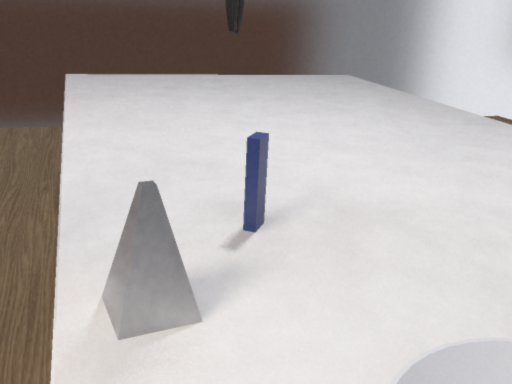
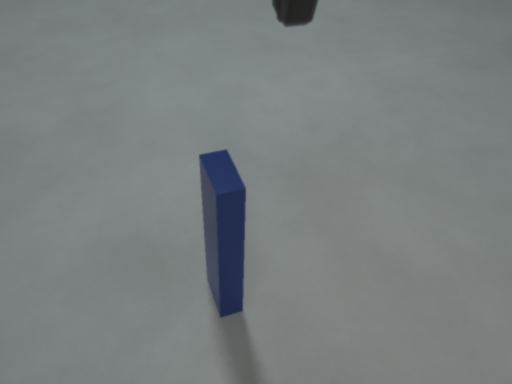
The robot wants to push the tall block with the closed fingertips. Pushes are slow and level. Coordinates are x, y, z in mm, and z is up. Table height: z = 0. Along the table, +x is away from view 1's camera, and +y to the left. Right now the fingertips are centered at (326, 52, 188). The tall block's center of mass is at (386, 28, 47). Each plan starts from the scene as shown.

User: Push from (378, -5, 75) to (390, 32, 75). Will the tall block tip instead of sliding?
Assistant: Yes

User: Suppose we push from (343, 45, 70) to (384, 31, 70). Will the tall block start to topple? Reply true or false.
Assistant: true
